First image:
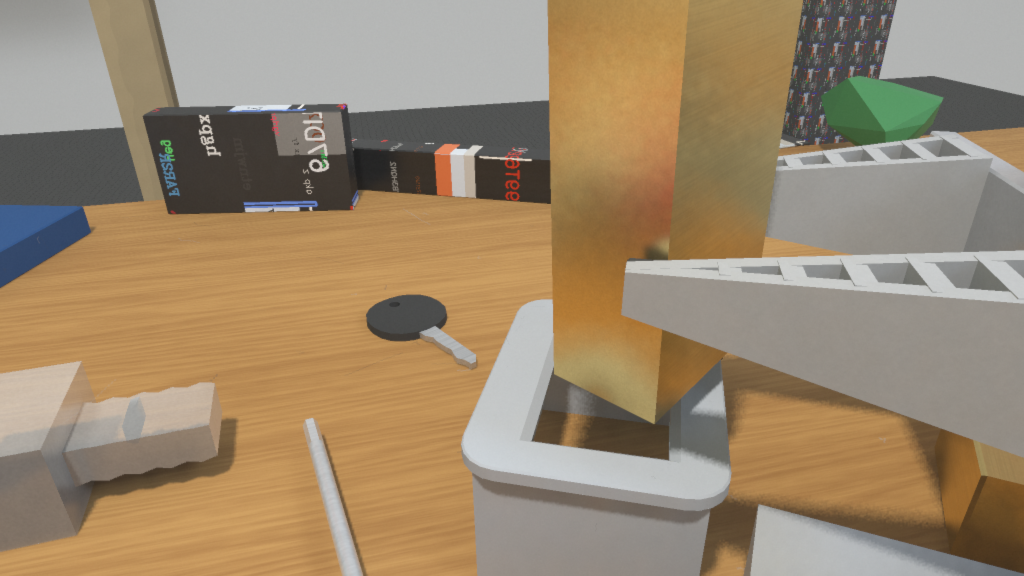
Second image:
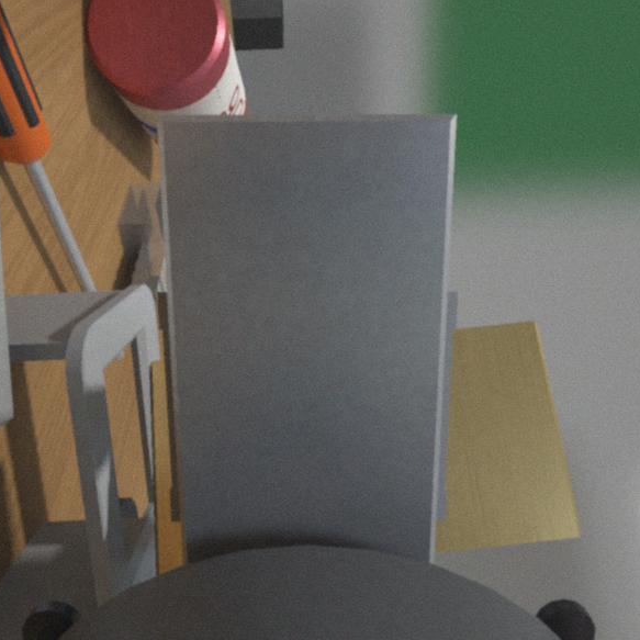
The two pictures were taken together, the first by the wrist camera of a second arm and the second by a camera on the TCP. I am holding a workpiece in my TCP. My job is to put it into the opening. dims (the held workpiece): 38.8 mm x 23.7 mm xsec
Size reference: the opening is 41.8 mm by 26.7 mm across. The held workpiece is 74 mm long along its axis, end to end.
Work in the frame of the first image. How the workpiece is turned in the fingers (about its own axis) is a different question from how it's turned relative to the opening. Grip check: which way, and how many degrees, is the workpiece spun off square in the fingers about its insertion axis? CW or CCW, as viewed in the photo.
CW 29.7°
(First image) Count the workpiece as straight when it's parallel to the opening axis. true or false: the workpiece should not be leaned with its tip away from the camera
true
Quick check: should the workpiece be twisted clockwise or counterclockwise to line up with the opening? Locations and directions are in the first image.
counterclockwise
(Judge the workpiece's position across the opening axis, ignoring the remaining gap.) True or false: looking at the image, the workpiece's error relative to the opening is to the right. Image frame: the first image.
True
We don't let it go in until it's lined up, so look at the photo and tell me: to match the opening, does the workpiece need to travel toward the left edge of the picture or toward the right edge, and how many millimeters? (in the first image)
Toward the left edge, 9.2 mm
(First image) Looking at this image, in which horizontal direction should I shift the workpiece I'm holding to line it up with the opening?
To the left.
